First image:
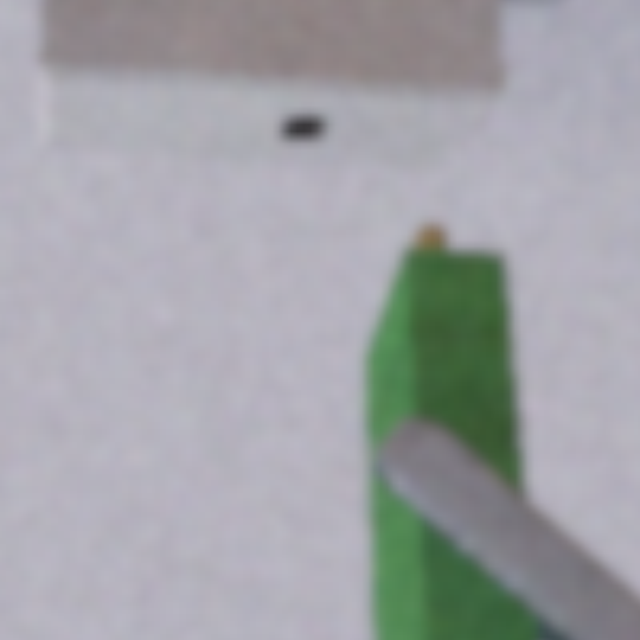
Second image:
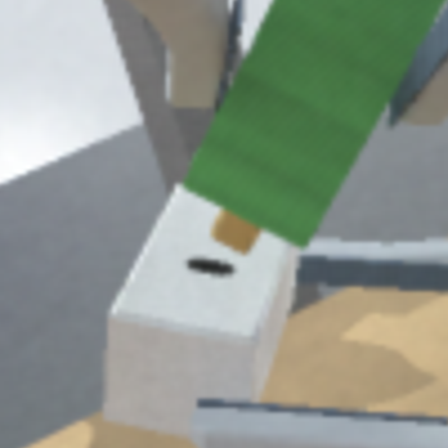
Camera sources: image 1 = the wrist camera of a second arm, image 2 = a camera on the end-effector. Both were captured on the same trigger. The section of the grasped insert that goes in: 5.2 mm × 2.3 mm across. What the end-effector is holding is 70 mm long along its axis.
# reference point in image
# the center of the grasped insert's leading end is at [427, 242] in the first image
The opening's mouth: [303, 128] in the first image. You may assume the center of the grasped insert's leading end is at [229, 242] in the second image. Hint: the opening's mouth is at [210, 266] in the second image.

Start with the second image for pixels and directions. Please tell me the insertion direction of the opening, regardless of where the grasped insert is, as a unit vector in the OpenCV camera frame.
[-0.09, 0.84, 0.54]

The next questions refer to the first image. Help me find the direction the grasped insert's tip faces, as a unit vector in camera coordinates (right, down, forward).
[0.03, -0.83, 0.56]

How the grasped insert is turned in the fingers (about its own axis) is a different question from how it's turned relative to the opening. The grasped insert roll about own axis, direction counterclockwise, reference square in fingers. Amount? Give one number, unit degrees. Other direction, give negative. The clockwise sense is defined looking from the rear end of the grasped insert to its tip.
-15

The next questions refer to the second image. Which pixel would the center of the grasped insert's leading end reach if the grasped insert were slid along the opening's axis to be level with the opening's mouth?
[222, 310]

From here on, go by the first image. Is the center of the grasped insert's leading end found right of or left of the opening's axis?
right

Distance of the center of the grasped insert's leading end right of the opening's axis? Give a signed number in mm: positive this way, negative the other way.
9.1

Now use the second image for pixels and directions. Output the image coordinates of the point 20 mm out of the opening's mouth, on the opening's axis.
[224, 119]

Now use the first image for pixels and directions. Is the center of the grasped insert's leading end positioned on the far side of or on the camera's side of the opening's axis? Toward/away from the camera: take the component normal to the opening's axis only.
camera's side

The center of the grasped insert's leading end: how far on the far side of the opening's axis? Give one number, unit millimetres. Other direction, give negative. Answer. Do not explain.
-1.9

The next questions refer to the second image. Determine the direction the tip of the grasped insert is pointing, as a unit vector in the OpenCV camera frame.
[-0.39, 0.74, 0.55]

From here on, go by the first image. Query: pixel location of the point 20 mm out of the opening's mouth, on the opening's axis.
[300, 393]

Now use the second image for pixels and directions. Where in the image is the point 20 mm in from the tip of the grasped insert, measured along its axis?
[305, 99]

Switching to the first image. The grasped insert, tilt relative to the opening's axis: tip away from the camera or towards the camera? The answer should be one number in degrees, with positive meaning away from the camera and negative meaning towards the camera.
18

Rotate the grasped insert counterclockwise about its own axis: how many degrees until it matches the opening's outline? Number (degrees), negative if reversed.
1

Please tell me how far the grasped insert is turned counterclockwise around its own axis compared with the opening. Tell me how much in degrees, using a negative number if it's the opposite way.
-1

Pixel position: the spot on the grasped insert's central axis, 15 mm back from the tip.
[439, 426]

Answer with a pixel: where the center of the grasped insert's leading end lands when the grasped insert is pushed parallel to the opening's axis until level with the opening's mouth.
[426, 120]
